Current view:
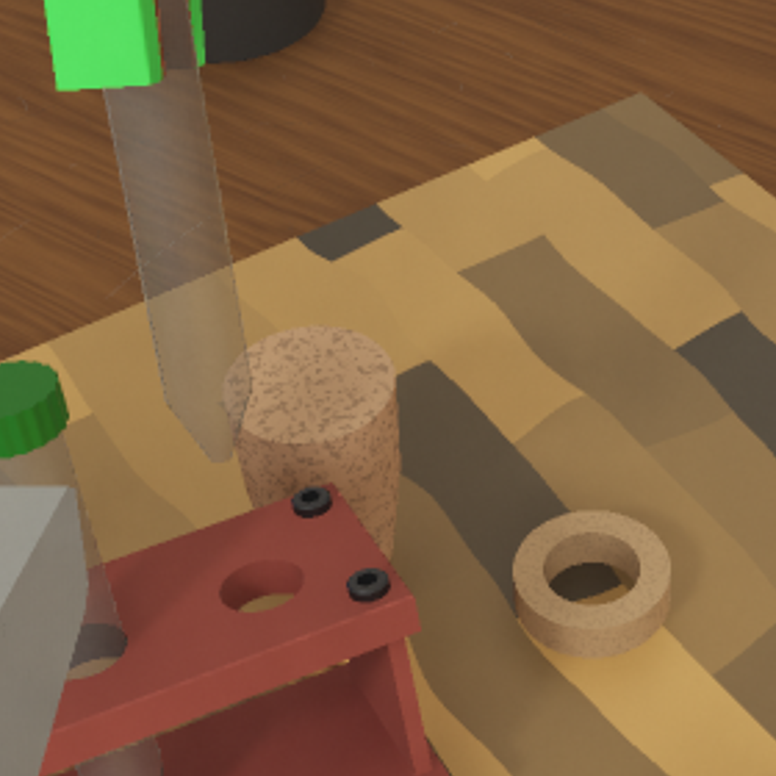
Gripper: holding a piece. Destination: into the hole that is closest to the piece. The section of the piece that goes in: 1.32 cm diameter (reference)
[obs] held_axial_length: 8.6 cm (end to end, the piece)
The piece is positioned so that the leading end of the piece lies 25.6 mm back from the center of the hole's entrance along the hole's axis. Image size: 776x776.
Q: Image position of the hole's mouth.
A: (261, 585)
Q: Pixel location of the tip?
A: (220, 457)
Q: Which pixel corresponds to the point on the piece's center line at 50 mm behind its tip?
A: (165, 159)
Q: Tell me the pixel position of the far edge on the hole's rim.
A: (255, 561)
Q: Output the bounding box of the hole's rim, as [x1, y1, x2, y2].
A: [219, 559, 304, 612]
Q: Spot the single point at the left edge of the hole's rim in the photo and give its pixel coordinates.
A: (219, 596)
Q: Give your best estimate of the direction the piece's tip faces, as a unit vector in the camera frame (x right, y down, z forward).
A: [0.07, 0.85, 0.52]
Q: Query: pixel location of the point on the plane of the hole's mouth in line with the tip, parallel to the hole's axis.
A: (254, 590)
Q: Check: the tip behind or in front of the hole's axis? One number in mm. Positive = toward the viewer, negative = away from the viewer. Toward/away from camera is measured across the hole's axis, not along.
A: 1
